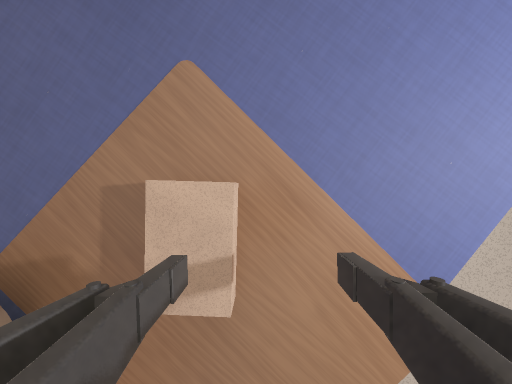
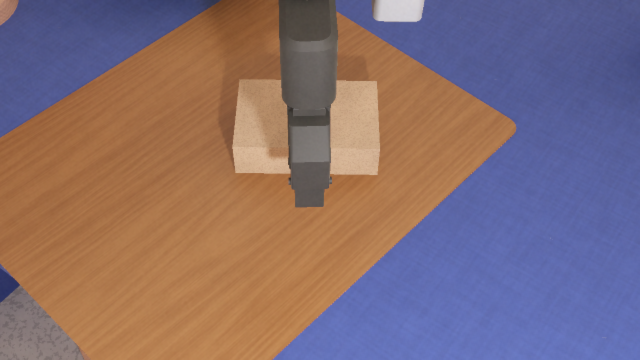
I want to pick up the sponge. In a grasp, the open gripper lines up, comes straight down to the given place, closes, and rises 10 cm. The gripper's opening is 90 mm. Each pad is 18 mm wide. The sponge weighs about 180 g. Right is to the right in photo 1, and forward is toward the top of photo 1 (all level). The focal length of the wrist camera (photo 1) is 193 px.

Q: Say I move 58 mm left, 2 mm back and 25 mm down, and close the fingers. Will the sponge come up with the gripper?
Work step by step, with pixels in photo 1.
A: Open fingertips: [123, 256] and [243, 254]
Their height above the table: 38 mm
Way in: clear.
Between the pads: nothing. They close 8 mm short of it.
Answer: No

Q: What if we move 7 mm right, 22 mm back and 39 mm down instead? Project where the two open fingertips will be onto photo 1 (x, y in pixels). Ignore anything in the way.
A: [214, 275] and [325, 274]

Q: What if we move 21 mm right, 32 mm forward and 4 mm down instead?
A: [222, 215] and [369, 212]

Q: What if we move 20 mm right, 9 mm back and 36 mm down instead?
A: [229, 261] and [344, 259]
